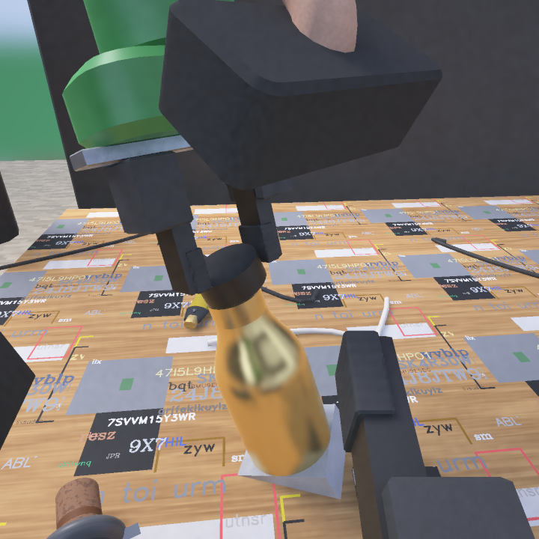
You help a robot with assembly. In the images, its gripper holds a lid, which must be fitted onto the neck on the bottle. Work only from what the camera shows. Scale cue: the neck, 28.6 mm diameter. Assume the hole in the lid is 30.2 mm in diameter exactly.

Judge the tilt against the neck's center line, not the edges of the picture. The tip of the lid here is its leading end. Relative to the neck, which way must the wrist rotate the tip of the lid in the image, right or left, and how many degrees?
Left, 6 degrees
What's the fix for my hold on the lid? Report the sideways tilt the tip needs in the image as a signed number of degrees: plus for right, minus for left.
-6°
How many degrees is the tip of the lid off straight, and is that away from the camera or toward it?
7°, away from the camera
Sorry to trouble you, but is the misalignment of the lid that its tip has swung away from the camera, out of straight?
Yes
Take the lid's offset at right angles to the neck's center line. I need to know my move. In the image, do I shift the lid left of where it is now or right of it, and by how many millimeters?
Left of it, 3 mm
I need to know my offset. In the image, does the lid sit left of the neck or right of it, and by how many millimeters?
Right of it, 3 mm
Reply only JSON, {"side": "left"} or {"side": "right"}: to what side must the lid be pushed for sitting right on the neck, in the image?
{"side": "left"}
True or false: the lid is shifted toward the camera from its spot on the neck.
True
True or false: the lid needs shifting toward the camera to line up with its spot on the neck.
False
